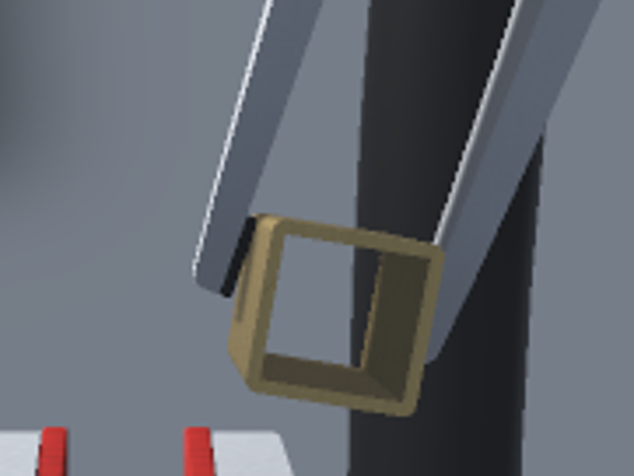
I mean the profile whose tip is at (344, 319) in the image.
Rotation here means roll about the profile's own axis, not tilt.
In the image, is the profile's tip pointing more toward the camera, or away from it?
toward
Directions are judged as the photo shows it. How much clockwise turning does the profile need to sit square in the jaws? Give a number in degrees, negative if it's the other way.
10
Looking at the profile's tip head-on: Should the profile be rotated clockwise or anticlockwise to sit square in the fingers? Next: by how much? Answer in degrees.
clockwise, 10°
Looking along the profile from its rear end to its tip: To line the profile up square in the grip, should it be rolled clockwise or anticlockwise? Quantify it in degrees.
anticlockwise, 10°
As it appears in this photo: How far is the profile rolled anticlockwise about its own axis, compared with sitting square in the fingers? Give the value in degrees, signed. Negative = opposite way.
10
